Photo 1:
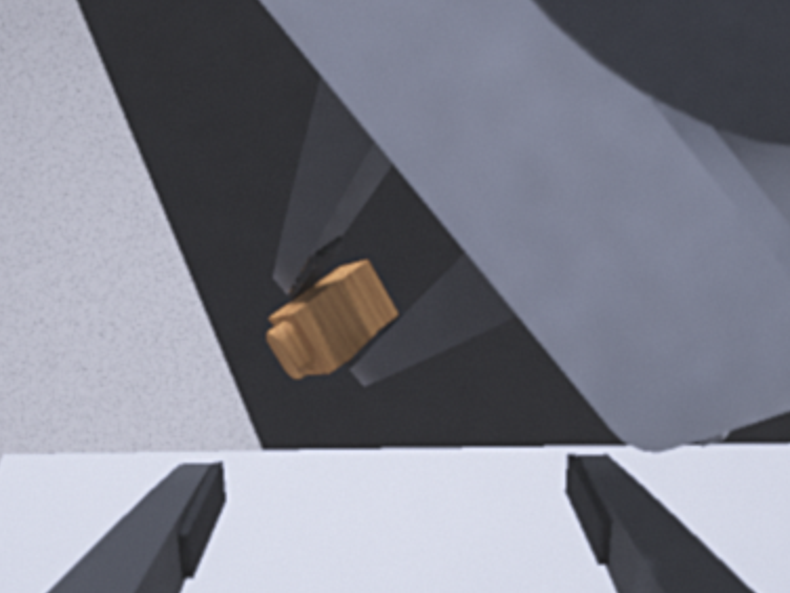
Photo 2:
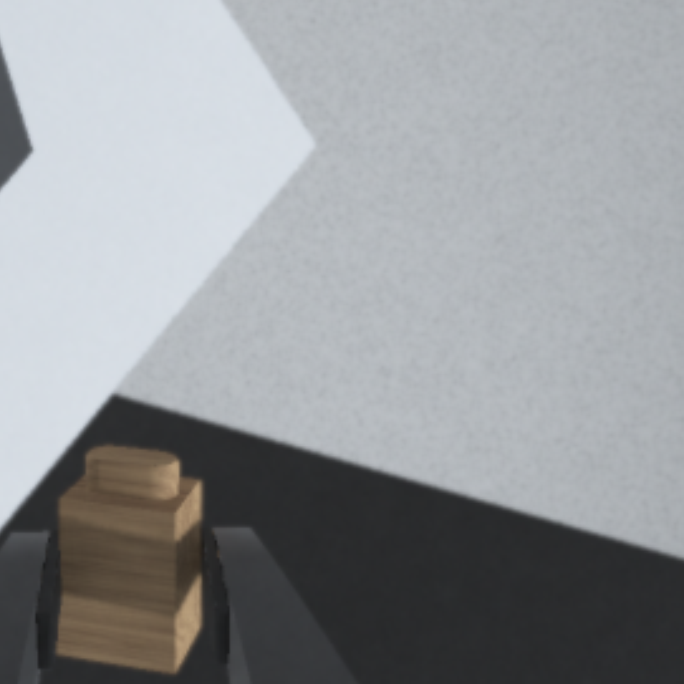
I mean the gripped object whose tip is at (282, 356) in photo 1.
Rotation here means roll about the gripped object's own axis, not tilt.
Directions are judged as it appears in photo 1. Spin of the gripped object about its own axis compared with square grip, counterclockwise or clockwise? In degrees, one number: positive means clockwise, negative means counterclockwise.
19
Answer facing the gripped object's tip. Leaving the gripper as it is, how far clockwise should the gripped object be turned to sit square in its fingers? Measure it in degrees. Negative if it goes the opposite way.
-19
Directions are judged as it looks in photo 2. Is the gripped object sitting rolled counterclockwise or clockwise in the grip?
clockwise
